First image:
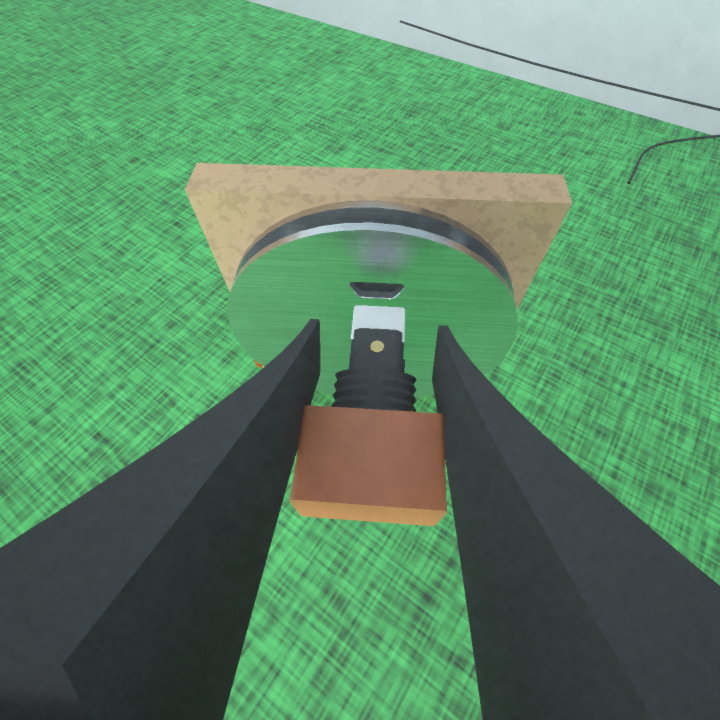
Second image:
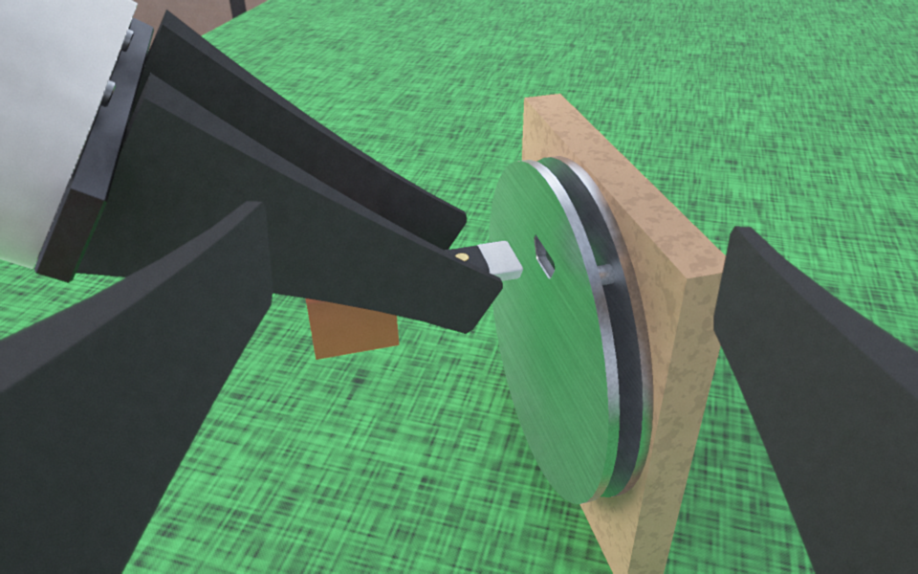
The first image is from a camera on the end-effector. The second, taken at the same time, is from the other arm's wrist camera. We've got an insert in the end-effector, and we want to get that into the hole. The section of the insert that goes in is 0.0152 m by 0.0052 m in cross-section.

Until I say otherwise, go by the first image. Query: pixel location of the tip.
(379, 311)

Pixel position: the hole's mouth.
(376, 290)

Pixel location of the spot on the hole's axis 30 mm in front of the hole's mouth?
(371, 373)

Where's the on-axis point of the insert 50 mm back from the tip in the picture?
(369, 477)

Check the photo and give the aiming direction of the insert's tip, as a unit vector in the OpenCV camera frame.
[0.07, -0.86, 0.51]

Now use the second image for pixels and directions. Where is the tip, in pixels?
(514, 261)

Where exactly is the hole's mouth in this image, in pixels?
(543, 258)

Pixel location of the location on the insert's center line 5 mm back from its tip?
(497, 264)

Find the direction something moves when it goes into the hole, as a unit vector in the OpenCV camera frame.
[0.97, -0.16, 0.20]

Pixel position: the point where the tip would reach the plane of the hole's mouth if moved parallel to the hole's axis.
(545, 256)

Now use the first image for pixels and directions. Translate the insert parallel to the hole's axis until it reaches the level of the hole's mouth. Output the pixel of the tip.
(380, 288)

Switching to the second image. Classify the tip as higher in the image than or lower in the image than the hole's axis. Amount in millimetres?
Higher, 0.4 mm

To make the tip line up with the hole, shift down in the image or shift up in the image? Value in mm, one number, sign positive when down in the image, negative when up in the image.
+0.4

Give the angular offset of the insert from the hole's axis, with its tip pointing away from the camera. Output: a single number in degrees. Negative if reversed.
0

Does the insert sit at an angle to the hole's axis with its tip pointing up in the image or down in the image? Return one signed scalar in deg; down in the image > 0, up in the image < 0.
0

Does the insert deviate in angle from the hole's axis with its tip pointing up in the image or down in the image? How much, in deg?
0°

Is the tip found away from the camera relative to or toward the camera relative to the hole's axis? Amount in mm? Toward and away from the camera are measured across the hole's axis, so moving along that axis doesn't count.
Toward, 1.8 mm

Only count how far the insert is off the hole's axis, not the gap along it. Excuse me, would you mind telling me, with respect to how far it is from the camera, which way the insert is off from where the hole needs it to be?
Too near the camera

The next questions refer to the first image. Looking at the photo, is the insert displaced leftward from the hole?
No

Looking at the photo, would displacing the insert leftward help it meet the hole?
Yes
